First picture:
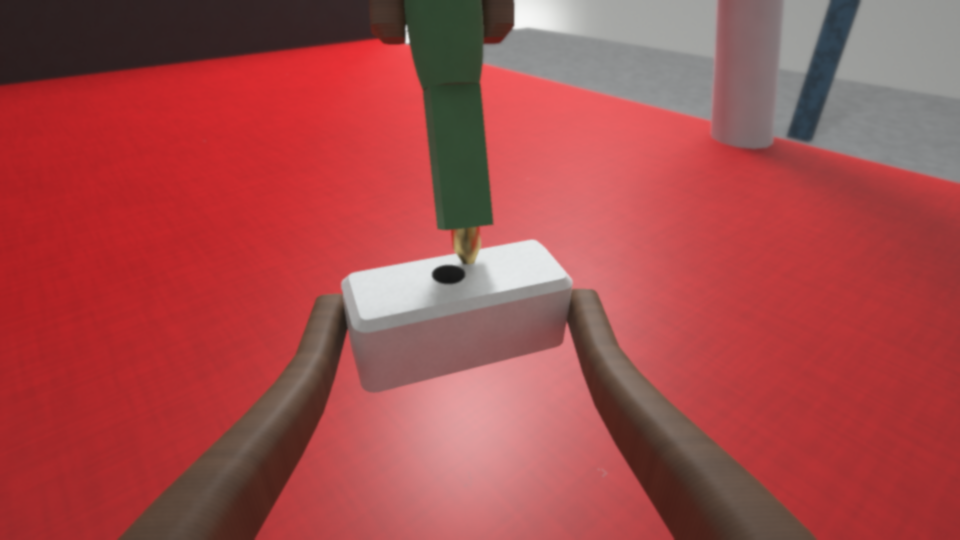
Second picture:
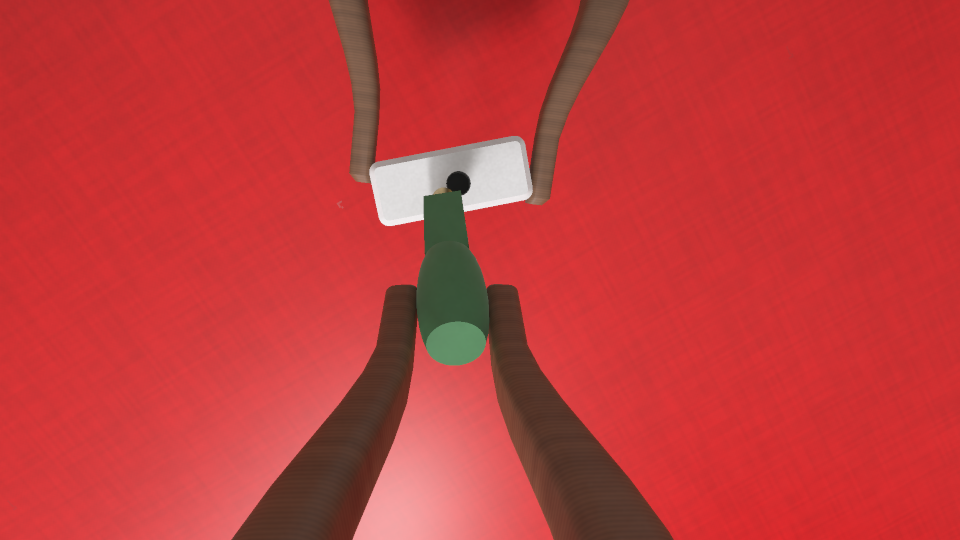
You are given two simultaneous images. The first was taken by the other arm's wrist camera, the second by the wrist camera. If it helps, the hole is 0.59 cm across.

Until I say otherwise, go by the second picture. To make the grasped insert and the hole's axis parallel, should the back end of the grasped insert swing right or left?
left
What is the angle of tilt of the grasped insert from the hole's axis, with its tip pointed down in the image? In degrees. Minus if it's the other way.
-28
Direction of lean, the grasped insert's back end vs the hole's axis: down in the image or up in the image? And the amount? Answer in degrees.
down, 28°
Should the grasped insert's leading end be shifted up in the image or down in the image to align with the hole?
up
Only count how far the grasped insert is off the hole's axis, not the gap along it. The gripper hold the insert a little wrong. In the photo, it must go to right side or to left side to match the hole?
Right side
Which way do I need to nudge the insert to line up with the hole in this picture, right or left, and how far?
Right, 4.1 mm
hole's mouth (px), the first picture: (448, 274)
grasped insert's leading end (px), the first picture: (468, 263)
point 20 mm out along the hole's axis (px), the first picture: (447, 175)
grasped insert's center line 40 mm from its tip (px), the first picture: (446, 41)
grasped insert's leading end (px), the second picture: (442, 191)
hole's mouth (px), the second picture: (458, 183)
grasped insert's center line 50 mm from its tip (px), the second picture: (453, 317)
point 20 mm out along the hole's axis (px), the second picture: (460, 181)
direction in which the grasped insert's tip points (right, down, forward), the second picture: [-0.09, -0.58, 0.81]
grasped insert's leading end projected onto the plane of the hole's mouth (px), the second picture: (442, 191)
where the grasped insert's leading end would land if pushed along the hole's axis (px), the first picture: (468, 266)
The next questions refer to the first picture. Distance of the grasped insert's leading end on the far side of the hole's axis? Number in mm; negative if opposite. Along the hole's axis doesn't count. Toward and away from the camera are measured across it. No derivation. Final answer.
2.6
